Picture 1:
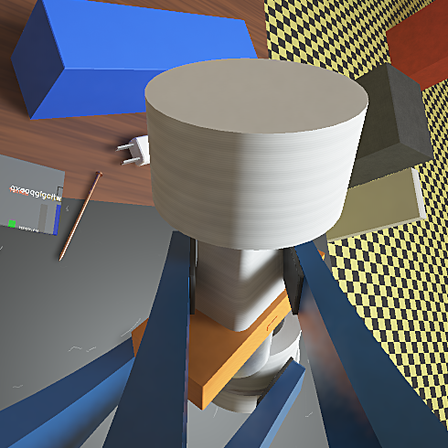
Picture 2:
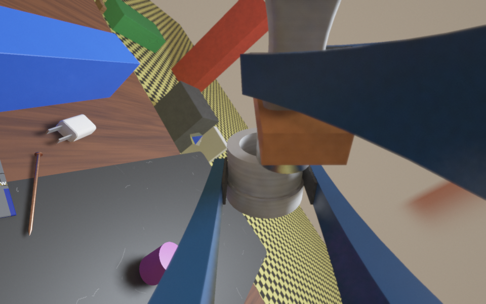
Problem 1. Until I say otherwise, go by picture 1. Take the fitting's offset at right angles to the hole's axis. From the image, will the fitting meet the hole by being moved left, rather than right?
No
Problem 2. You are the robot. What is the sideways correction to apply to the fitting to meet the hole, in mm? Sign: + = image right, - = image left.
+3 mm
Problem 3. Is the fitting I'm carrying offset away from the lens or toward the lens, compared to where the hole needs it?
It's offset toward the lens.
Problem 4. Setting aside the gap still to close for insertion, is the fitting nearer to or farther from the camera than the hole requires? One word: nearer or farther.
nearer
